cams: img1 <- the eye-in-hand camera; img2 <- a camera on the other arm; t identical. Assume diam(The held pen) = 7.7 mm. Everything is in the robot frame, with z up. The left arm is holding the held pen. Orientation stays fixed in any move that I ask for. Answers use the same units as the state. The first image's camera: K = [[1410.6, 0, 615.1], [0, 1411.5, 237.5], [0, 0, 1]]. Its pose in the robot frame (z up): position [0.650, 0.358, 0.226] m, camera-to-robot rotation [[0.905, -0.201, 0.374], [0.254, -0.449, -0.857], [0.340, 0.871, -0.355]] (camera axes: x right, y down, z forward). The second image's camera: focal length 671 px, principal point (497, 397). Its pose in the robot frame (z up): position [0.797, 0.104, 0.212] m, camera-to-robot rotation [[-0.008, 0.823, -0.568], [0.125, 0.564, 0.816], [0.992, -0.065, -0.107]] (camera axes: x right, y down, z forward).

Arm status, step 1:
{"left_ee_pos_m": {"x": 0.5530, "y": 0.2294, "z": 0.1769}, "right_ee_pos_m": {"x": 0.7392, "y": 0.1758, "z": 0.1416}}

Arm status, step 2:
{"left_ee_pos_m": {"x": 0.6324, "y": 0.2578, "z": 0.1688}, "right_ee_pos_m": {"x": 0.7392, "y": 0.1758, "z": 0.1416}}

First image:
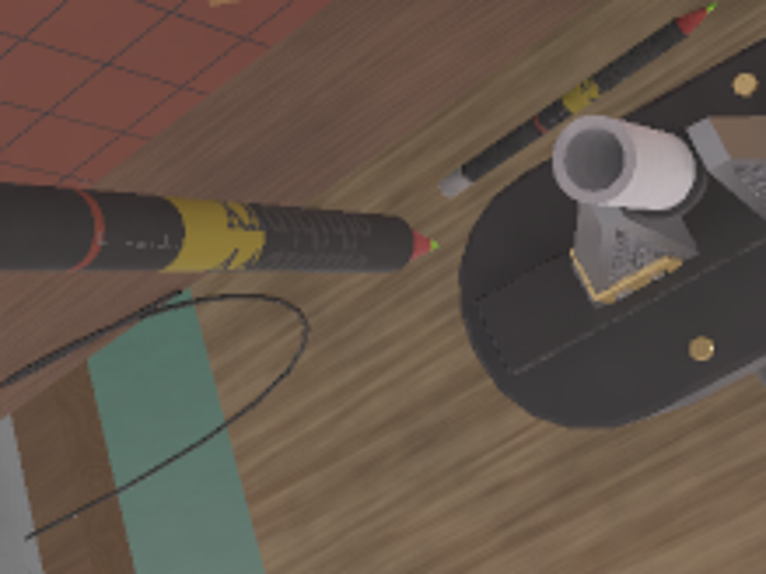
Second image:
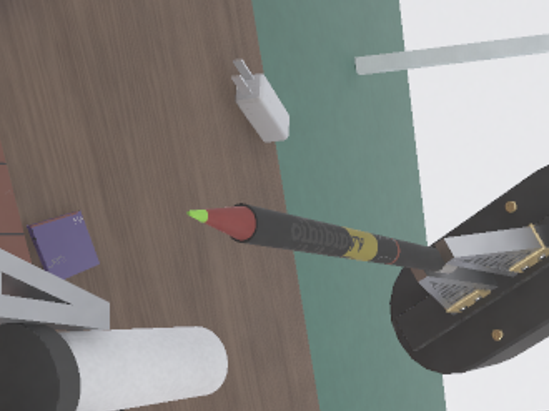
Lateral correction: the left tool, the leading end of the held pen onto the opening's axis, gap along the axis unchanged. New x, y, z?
{"x": 0.6523, "y": 0.2753, "z": 0.1685}
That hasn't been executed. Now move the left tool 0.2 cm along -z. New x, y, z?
{"x": 0.6324, "y": 0.2578, "z": 0.1668}
